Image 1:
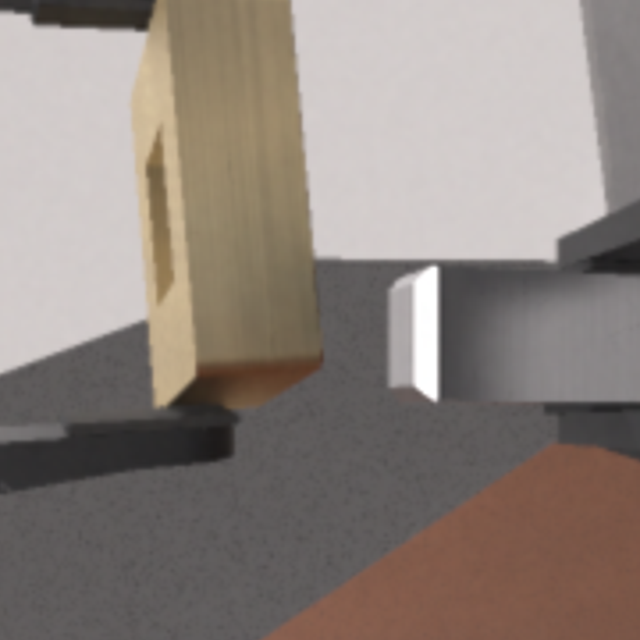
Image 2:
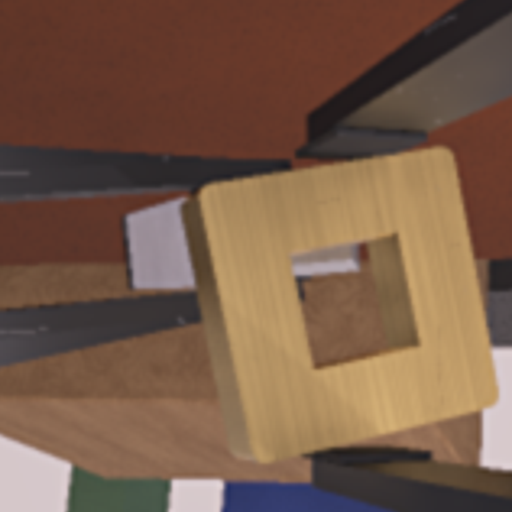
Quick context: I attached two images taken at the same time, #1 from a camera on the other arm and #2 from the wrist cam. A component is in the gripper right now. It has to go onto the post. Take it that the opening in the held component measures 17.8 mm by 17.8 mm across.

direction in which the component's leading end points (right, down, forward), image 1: [0.91, -0.07, 0.41]
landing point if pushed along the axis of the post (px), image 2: (292, 304)
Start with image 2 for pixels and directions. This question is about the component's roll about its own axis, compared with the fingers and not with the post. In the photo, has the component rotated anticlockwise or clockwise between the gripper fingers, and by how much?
It has rotated 11° anticlockwise between the fingers.
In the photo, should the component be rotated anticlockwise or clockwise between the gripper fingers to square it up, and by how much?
It should be rotated 11° clockwise between the fingers.
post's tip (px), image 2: (315, 226)
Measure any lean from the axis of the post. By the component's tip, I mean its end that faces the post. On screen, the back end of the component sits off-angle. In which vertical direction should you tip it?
Down
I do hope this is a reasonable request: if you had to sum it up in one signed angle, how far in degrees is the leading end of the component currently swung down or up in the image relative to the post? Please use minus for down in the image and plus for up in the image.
-4°
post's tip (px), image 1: (401, 336)
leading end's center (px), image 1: (272, 219)
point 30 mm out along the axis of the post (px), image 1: (156, 329)
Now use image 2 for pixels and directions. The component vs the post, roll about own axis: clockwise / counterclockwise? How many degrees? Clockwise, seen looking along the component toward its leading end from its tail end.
counterclockwise, 5 deg
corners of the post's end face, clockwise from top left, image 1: (388, 291), (415, 282), (415, 384), (388, 387)
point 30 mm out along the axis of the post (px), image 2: (381, 216)
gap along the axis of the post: 17.4 mm
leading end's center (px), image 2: (327, 305)
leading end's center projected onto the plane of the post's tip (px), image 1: (413, 228)
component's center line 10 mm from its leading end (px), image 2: (349, 301)
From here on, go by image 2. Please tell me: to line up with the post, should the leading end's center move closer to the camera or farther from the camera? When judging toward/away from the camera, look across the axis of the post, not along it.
farther
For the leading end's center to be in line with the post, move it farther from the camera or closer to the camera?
farther
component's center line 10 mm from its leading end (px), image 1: (185, 220)
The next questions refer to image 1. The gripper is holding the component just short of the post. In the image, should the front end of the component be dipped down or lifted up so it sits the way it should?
down
